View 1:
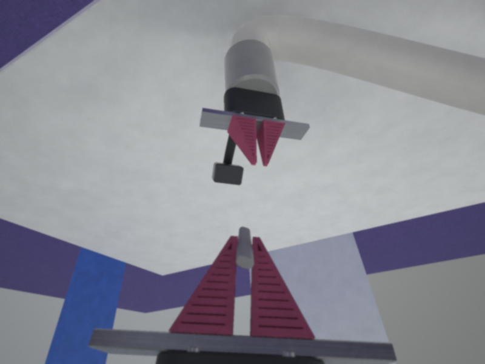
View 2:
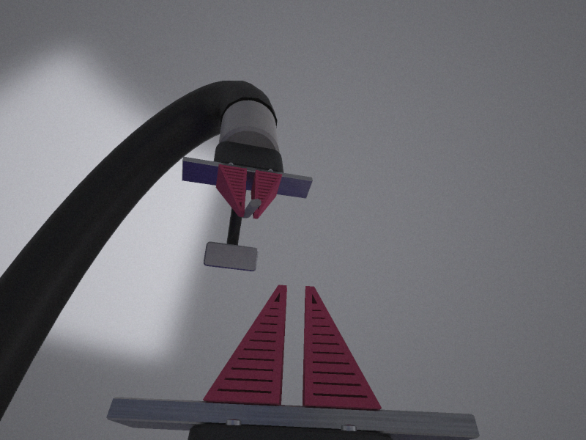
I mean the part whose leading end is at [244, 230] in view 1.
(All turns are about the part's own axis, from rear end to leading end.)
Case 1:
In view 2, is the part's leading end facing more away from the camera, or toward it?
Toward
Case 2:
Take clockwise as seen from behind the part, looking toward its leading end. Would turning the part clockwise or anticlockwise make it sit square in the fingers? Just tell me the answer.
Anticlockwise
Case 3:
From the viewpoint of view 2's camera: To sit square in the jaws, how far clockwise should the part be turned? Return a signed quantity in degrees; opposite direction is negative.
15.7
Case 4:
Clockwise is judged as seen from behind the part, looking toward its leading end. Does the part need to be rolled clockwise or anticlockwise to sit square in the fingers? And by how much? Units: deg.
Anticlockwise, 15.7 degrees
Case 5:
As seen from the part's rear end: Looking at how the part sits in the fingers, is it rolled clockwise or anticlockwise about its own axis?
Clockwise
